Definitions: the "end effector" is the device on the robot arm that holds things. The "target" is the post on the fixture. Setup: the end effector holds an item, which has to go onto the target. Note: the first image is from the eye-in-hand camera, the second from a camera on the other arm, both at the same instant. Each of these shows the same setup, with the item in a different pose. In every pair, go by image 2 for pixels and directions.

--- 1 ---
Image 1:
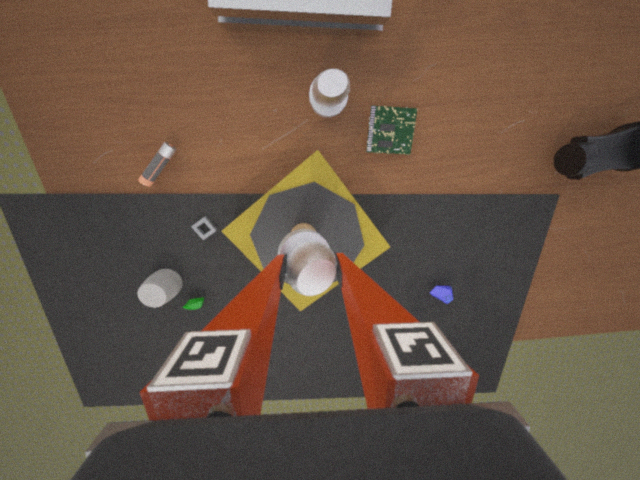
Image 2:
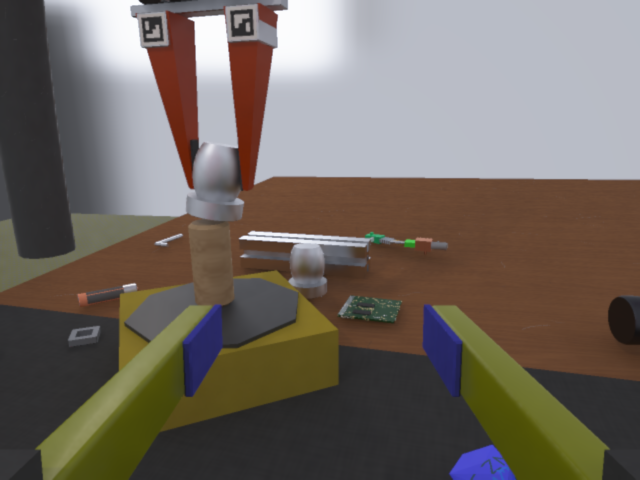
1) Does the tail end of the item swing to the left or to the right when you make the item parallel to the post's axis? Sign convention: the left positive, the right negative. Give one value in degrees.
11
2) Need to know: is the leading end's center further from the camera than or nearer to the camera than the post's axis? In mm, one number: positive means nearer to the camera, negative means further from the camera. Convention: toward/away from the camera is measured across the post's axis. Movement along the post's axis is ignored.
-5
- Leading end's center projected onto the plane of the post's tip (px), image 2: [214, 219]
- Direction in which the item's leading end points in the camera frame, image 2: [-0.19, 0.95, 0.23]

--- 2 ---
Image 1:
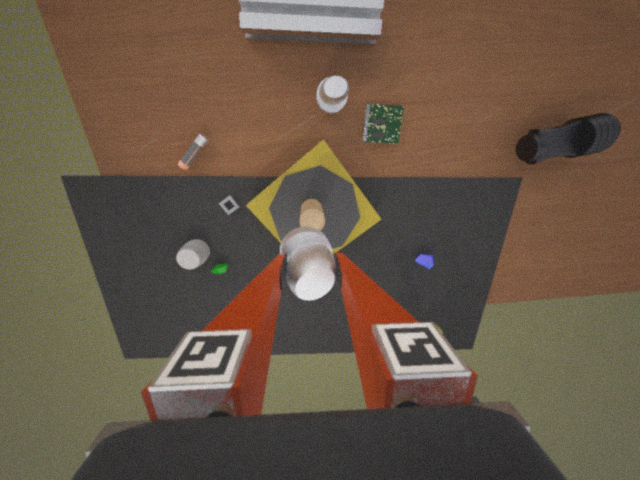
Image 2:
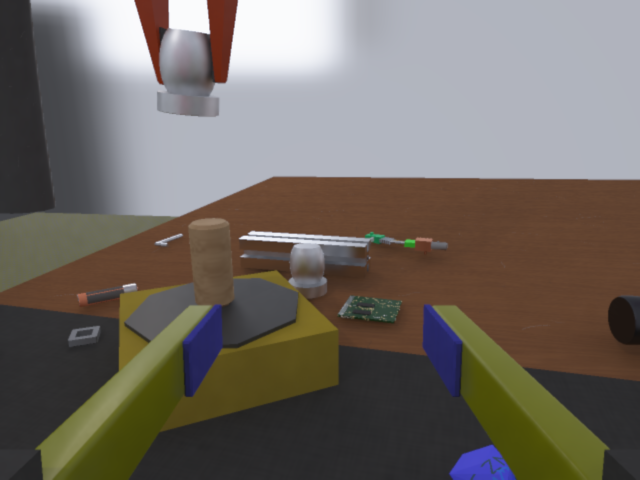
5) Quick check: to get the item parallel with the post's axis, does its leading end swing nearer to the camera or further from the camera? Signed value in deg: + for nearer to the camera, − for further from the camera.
6
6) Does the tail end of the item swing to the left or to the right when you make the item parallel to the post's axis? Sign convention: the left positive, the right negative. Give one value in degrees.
6
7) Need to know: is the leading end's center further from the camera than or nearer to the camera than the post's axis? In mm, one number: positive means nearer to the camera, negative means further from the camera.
-2
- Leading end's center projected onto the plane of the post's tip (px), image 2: [198, 221]
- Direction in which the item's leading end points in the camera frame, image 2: [-0.11, 0.94, 0.33]

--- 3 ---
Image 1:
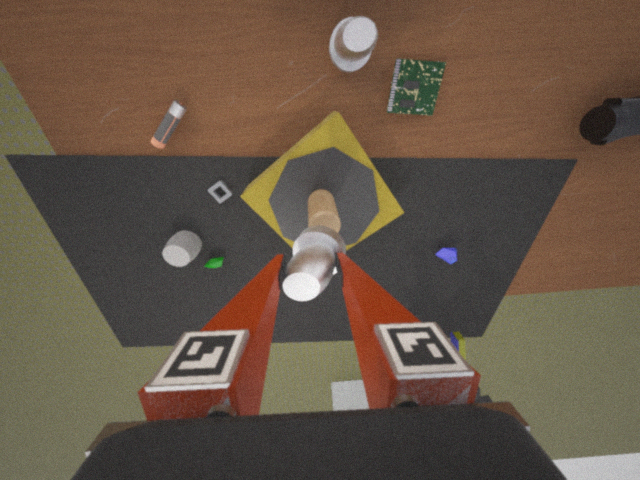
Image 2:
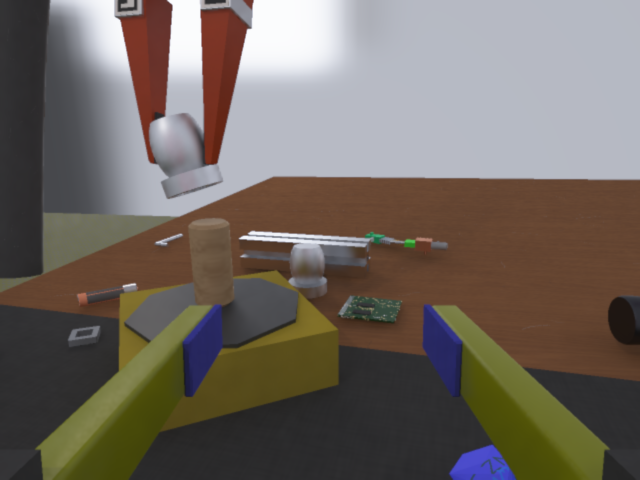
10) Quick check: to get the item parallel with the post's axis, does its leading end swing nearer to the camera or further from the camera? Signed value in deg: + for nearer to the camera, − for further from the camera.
-11
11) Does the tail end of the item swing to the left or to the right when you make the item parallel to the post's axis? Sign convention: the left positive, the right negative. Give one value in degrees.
-15
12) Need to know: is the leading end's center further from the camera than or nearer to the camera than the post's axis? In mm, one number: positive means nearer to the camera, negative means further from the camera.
3
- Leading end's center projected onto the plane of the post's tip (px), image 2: [198, 223]
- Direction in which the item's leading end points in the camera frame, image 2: [0.31, 0.94, 0.14]
